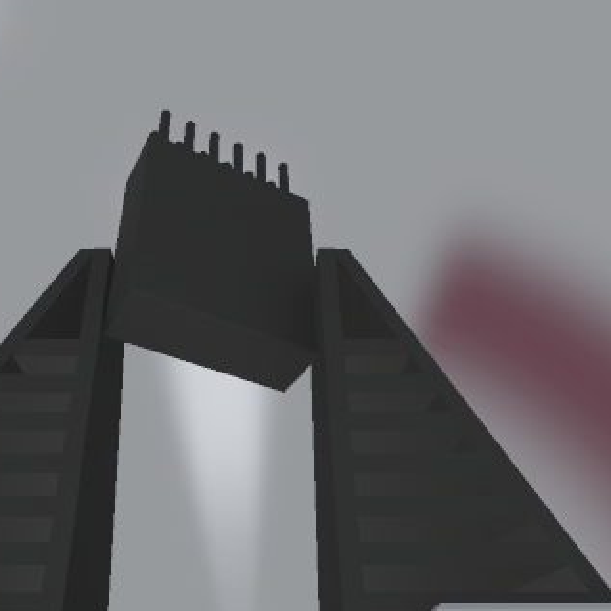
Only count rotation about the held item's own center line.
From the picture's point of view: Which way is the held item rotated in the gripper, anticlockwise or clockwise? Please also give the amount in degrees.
28 deg clockwise
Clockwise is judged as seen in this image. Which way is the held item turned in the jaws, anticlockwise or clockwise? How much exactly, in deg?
28 deg clockwise
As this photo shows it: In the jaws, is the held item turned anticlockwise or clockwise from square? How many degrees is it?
28 deg clockwise
